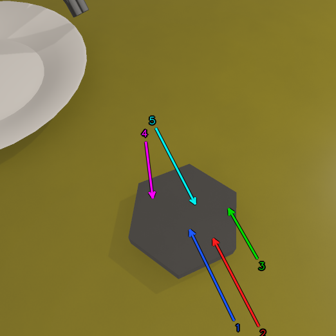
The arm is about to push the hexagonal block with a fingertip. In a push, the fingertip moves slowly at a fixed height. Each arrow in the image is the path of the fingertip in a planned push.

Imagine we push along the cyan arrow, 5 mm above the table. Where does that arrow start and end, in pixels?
From (156, 128) to (195, 203)

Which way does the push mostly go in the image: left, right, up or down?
down

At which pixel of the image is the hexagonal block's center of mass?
(184, 217)

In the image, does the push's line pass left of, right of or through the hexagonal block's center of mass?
Right of it

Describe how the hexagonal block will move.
It slides, and turns clockwise by about 10° (seen from above).
